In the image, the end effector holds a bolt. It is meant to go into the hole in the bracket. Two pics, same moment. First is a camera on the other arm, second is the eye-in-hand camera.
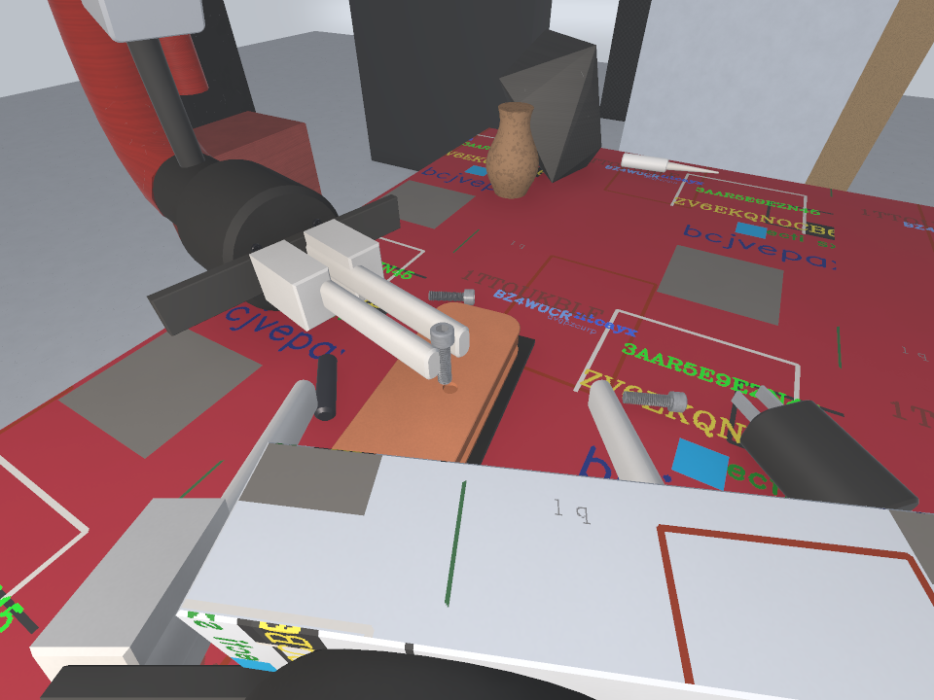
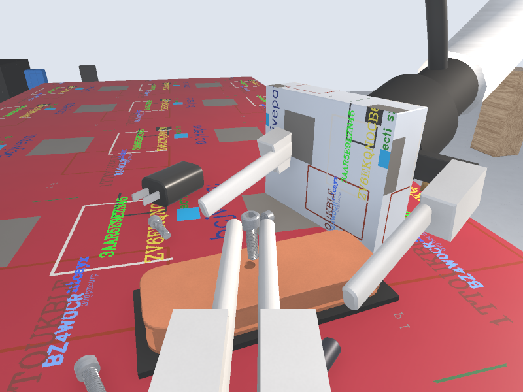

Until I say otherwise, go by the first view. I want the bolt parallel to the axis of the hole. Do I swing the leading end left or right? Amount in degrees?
0 deg
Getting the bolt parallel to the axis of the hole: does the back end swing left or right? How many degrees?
0 deg
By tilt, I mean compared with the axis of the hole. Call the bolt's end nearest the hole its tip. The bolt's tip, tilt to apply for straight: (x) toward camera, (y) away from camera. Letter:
y
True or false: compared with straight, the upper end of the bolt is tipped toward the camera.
False
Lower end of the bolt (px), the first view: (444, 380)
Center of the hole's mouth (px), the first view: (450, 387)
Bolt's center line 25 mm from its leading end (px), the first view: (442, 332)
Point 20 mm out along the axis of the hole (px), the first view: (448, 353)
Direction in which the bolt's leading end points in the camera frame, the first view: [0.01, 0.77, 0.63]
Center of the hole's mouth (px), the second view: (249, 265)
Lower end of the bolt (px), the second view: (253, 256)
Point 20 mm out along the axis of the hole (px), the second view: (248, 234)
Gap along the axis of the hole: 6.0 mm
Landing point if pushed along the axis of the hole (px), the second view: (253, 265)
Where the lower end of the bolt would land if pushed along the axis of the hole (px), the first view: (445, 389)
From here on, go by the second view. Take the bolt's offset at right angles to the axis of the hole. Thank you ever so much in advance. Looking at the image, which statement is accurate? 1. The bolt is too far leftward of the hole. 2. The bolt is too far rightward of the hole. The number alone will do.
2
